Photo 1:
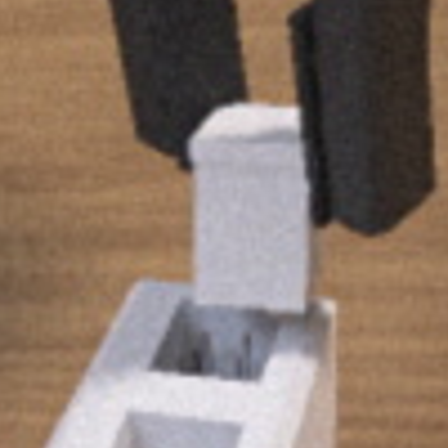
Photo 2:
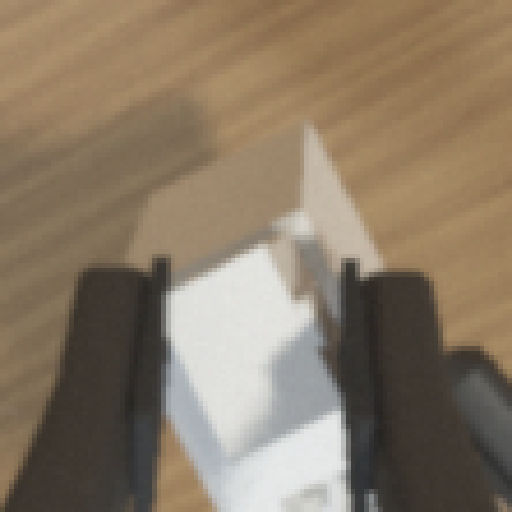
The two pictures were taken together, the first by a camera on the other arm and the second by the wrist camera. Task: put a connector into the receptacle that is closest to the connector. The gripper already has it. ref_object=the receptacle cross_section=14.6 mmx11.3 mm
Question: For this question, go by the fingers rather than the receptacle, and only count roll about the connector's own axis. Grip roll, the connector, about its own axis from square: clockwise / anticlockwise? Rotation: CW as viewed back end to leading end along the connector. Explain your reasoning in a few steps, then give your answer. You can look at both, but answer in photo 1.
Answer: Across its leading end, its midline runs from x=209, y=282 to x=315, y=290
Square in the fingers, that would run from x=220, y=275 to x=304, y=298
So it's rolled about 29° anticlockwise
Answer: anticlockwise
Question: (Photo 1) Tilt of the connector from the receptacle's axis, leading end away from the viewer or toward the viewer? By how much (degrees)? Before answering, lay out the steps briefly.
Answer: Leading end at x=261, y=286
10 mm back along its center line: x=263, y=191
If it were straight, that would be at x=261, y=199
The difference has a component of 8.8 px away from the viewer
At about 4.57 px/mm, that's 8.8 / 4.57 = 1.9 mm
Its back end leans asin(1.9 / 10) = 11° that way, so its leading end points toward the viewer
Answer: toward, 11°
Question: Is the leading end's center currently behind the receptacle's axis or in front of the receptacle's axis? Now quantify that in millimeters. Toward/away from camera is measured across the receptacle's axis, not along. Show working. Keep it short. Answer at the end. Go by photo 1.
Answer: Photo 1: leading end at x=261, y=286, receptacle at x=219, y=338
Photo 2: leading end at x=273, y=318, receptacle at x=265, y=358
Let g be the gap along the axis, d the offset away from photo 1's camera, and s the offset to the right in photo 1
s ≈ 4.4 mm
In photo 1 it looks 5.2 mm out along the axis: 0.85 g + 0.53 d - 0.01 s = 5.2
In photo 2 it looks -3.9 mm out along the axis: 0.37 g - 0.65 d - 0.66 s = -3.9
Solving: g = 3.8 mm, d = 3.7 mm
Answer: behind, 3.7 mm
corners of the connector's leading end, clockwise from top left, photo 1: x=222, y=261, x=324, y=268, x=305, y=314, x=194, y=305
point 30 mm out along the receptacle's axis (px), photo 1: x=212, y=61
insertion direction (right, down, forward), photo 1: [0.05, 0.88, 0.47]
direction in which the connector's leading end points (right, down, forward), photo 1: [0.01, 0.96, 0.29]
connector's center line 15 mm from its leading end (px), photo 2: x=251, y=349
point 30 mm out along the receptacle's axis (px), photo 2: x=250, y=496
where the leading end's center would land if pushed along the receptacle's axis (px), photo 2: x=275, y=304
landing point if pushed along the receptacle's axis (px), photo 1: x=262, y=318
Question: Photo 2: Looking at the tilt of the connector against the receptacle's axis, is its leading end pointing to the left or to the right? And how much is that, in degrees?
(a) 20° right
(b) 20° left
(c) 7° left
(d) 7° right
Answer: d
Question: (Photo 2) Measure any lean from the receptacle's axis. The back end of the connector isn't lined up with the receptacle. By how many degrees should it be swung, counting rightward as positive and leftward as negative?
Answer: +7°
